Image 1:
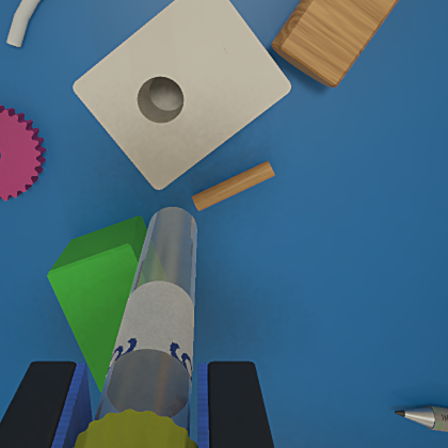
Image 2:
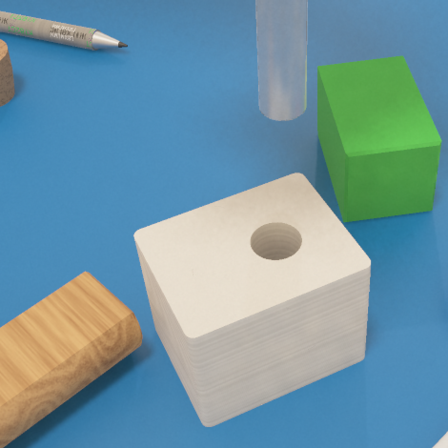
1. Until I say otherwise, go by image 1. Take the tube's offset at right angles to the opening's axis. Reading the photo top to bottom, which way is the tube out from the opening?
Toward the bottom

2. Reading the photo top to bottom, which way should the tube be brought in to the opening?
Toward the top

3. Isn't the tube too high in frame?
No

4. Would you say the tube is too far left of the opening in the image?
No

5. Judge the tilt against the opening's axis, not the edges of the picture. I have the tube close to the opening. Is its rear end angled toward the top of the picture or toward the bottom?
Bottom

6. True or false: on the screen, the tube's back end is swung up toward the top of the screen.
False

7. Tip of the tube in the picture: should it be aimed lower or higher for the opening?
lower
